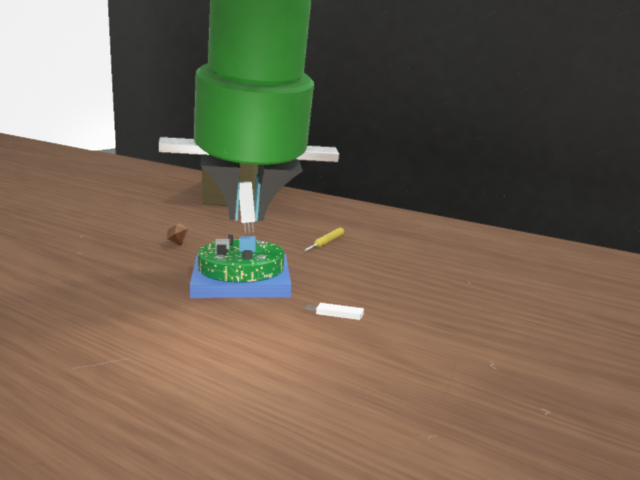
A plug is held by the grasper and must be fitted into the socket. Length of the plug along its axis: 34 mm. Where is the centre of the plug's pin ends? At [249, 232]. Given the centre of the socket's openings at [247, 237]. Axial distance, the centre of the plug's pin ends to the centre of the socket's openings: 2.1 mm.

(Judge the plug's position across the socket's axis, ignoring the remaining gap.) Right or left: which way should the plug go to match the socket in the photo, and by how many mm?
Left, 1.2 mm

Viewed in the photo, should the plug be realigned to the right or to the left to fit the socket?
Left

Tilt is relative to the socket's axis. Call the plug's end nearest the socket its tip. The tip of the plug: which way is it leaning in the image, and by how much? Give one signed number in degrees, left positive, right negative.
-5.3°

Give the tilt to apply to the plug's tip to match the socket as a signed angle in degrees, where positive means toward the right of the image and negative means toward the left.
-5.3°

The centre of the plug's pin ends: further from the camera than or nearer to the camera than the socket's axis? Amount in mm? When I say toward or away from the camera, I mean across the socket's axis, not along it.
Can't tell exactly from this view: somewhere between 4.0 mm nearer and 7.0 mm further. I'd look again from closer, or from another side.

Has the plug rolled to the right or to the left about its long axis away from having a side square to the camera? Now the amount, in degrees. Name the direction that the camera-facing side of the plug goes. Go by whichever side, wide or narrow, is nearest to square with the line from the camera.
Unclear from this view: probably between 6.0° left and 47.0° right. I'd look again from closer, or from another side.

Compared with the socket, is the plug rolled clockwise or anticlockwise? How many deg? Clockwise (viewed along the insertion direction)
Can't tell exactly from this view: somewhere between 34.0° clockwise and 18.0° anticlockwise. A closer look or another angle would help.

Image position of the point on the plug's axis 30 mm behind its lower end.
[245, 188]

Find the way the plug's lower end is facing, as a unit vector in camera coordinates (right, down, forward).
[0.06, 0.95, 0.30]

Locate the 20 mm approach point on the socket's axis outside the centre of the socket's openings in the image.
[247, 207]

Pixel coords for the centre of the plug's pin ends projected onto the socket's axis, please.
[247, 234]

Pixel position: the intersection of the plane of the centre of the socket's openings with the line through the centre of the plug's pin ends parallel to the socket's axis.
[249, 235]
